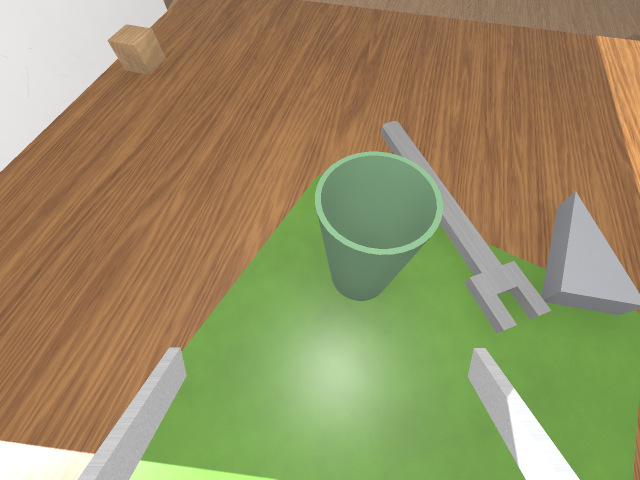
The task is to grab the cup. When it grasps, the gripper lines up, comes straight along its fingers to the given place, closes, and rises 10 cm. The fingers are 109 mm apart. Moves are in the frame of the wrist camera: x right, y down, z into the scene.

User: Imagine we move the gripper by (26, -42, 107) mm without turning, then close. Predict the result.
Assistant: It's held firmly, and lifts cleanly.
